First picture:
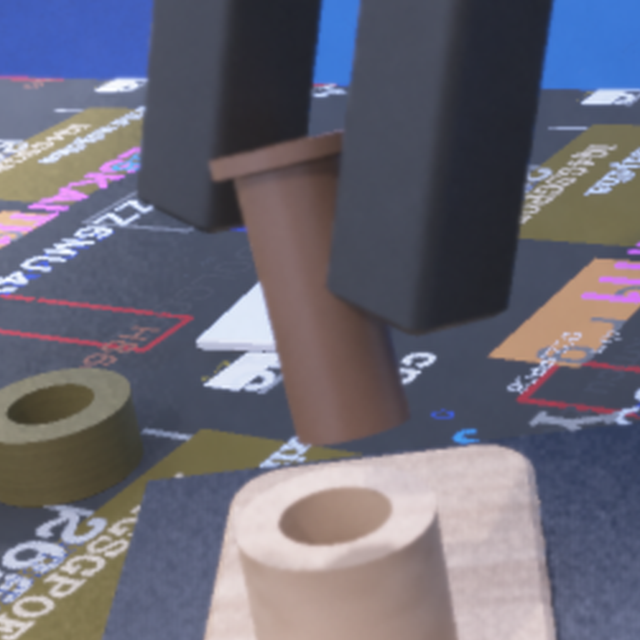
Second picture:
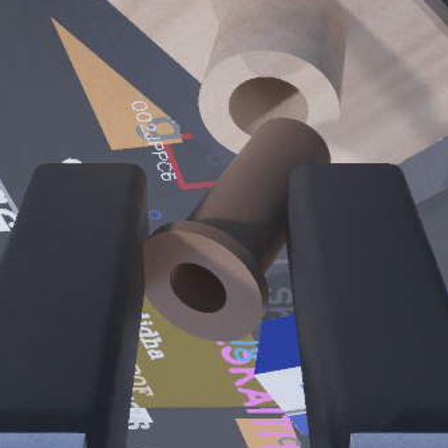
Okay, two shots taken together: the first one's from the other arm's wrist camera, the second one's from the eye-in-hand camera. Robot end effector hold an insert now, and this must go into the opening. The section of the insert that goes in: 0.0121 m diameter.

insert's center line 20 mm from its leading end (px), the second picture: (234, 235)
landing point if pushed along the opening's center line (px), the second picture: (298, 106)

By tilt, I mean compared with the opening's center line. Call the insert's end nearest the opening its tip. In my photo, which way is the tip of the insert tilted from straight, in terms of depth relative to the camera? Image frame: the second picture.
Away from the camera

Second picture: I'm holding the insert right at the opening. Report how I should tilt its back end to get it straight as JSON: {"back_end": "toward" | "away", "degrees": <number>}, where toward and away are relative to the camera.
{"back_end": "away", "degrees": 6.1}
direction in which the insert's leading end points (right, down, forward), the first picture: [0.24, 0.97, 0.00]
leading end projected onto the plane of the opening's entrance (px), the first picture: (371, 522)
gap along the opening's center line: 11.1 mm
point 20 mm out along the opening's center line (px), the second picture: (250, 200)
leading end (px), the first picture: (354, 428)

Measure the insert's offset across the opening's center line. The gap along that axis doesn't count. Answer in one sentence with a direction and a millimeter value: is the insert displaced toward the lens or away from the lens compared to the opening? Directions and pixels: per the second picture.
It is displaced 1.5 mm toward the lens.

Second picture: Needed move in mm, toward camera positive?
-1.5 mm

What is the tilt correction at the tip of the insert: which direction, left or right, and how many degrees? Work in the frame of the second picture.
Left, 15.9°
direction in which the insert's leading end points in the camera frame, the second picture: [0.42, -0.53, 0.74]
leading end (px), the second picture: (290, 154)
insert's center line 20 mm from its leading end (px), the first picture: (309, 242)
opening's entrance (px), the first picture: (335, 515)

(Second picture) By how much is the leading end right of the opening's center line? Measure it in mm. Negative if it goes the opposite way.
4.4

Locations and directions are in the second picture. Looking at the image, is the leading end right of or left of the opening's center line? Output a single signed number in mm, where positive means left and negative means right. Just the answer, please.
-4.4
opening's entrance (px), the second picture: (268, 109)
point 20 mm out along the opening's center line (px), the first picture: (304, 346)

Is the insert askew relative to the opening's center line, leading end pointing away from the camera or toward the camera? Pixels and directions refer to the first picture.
toward

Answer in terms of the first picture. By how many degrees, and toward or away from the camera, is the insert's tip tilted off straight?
16.7 degrees, toward the camera.
